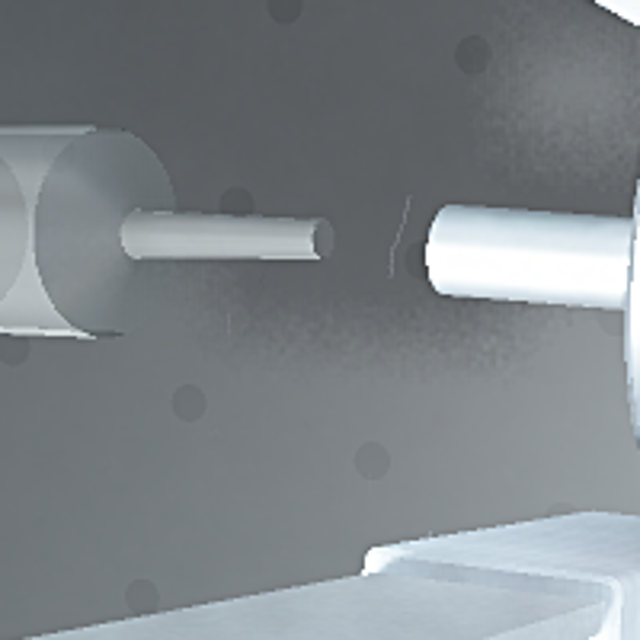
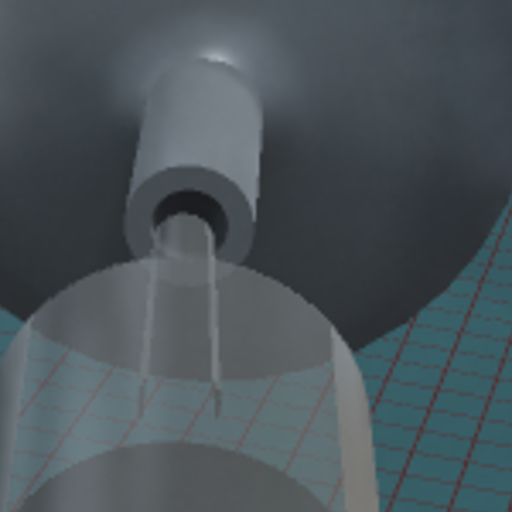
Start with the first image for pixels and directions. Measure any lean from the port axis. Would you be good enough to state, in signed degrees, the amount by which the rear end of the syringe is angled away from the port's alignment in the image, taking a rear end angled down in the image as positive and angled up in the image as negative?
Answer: +2°

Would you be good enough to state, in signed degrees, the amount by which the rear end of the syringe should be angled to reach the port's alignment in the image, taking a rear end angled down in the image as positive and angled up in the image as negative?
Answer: -2°

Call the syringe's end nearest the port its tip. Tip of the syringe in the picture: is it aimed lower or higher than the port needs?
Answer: higher

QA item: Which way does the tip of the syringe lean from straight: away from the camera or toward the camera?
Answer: The tip leans 3° toward the camera.

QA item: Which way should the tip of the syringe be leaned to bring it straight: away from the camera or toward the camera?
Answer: The tip should be leaned 3° away from the camera.

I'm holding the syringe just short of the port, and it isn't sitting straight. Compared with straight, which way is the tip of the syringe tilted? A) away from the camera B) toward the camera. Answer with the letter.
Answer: B

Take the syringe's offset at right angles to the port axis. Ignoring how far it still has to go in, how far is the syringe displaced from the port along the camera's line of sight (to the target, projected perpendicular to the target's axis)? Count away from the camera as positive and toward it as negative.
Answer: -3.6 mm
